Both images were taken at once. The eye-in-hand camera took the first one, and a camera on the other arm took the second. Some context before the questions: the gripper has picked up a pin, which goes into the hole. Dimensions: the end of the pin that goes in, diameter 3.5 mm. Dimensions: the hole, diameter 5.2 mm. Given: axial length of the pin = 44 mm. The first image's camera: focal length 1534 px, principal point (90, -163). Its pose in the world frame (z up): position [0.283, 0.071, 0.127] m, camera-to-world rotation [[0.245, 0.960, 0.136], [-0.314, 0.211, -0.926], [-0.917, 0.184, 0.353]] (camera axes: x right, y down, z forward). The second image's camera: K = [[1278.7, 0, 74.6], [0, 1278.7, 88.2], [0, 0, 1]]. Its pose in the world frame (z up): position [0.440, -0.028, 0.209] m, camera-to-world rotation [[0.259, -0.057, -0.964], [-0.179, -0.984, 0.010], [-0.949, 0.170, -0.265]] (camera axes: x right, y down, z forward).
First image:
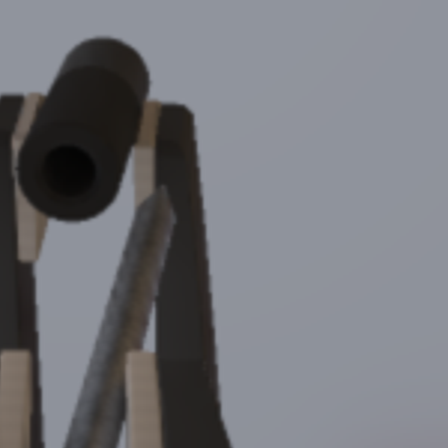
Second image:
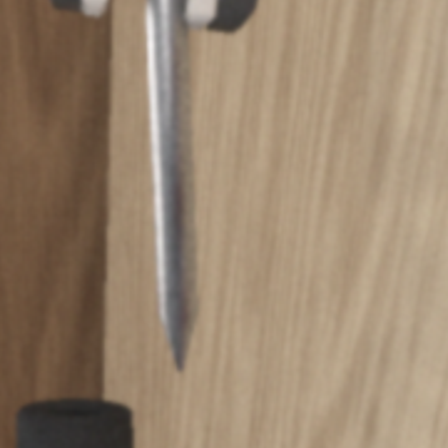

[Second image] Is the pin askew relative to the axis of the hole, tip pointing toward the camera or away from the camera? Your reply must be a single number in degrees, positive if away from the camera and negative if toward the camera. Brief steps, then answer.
If it were straight, the pin would be seen about 81° from end-on
It's seen about 75° from end-on
Its rear end leans 81 - 75 = 6° toward the camera, so its tip points away from the camera
So: 6
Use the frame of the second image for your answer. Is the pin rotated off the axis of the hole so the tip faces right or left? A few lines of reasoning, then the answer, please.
Tip at (180, 371)
30 mm back along its center line: (167, 23)
If it were straight, that would be at (179, 25)
The difference has a component of 12.4 px left
At about 11.57 px/mm, that's 12.4 / 11.57 = 1.1 mm
Its rear end leans asin(1.1 / 30) = 2° that way, so its tip points right
So: right
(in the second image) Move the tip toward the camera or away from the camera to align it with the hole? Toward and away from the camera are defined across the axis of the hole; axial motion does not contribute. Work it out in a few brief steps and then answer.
The second image: tip at (180, 371), hole at (75, 408)
The first image: tip at (162, 188), hole at (67, 173)
Let g be the gap along the axis, d the offset away from the second image's camera, and s the offset to the right in the second image
s ≈ 9.1 mm
In the second image it looks 3.1 mm out along the axis: 0.98 g + 0.18 d - 0.01 s = 3.1
In the first image it looks -2.0 mm out along the axis: 0.41 g - 0.87 d - 0.27 s = -2.0
Solving: g = 3.1 mm, d = 0.9 mm
So: toward
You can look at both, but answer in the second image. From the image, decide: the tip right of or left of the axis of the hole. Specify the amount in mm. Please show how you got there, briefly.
Tip at (180, 371), hole at (75, 408)
Gap along the axis ≈ 3.1 mm
Pushed straight in, it lands at (180, 407)
Its miss has a component of 105.8 px right
Scale that way ≈ 11.63 px/mm
Offset = 105.8 / 11.63 = 9.1 mm
So: right, 9.1 mm
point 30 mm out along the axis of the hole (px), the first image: (5, 330)
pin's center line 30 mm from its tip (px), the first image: (106, 390)
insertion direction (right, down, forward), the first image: [0.14, -0.17, 0.97]
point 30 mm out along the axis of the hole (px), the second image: (75, 59)
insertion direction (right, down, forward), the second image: [0.00, 1.00, -0.06]
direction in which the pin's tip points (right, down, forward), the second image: [0.04, 1.00, 0.04]
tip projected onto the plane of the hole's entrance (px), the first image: (165, 174)
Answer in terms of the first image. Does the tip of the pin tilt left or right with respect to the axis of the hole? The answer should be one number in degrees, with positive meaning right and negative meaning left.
1
